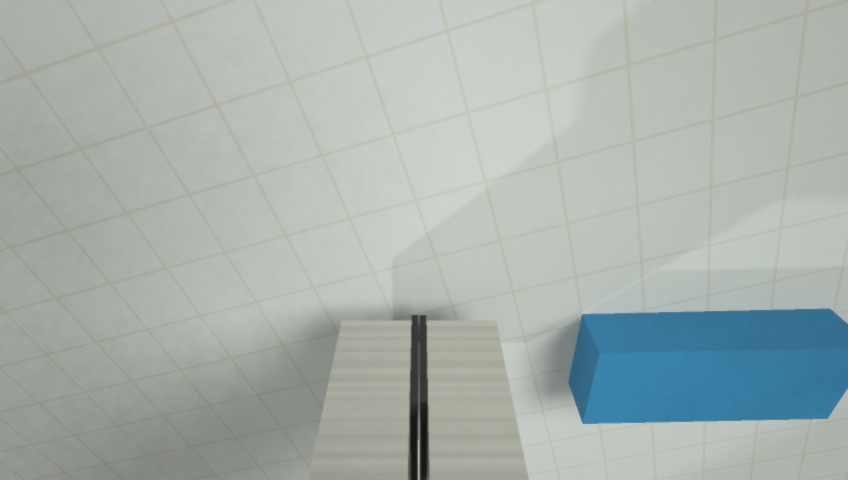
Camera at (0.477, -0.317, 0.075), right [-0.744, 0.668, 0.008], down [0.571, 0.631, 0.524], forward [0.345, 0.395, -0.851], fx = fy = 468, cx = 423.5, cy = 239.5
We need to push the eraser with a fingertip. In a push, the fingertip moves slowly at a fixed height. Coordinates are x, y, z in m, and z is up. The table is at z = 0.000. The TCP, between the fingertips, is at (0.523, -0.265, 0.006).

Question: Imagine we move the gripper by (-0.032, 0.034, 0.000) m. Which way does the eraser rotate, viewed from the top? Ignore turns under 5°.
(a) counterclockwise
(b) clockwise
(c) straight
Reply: c
